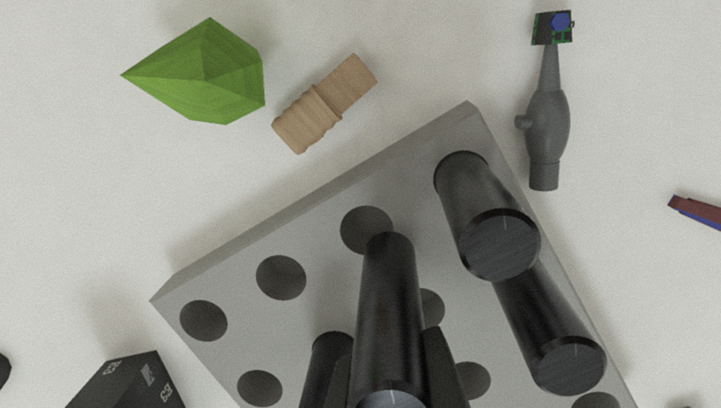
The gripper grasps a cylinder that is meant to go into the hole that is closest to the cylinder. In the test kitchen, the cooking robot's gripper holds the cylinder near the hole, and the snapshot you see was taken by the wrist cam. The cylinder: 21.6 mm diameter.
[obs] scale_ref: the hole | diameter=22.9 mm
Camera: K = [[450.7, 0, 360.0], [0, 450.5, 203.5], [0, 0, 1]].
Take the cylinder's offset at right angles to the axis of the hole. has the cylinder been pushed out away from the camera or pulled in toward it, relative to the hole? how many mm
pushed out away from the camera, 9 mm

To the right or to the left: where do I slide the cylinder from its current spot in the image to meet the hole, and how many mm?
To the left, 10 mm

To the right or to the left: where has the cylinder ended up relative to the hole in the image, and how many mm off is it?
To the right, 10 mm

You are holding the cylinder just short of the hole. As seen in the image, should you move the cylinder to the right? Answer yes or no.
No
